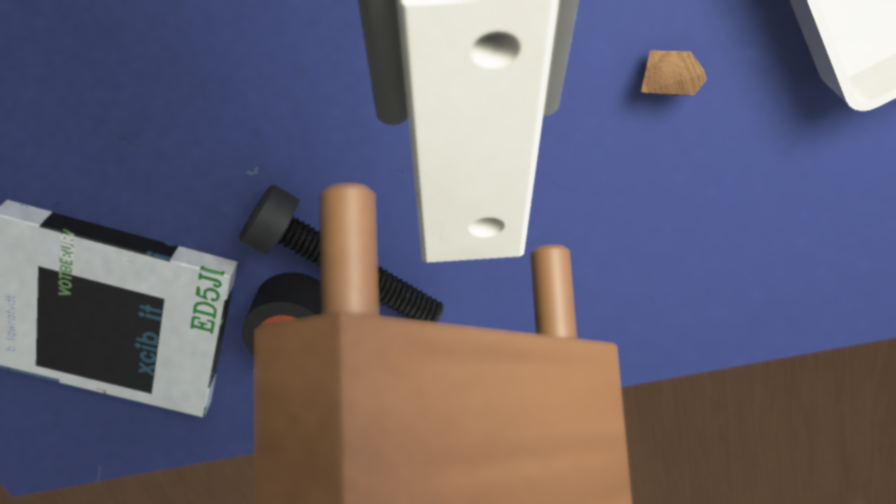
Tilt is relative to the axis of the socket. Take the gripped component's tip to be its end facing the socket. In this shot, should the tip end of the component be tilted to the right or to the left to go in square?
It should be tilted to the left.
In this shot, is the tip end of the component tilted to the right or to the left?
It's tilted to the right.
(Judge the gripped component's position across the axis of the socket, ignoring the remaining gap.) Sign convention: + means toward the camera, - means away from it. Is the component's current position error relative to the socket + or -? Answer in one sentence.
The error is +.
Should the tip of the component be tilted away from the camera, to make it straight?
Yes
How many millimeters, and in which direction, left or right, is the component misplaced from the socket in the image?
4.0 mm, left
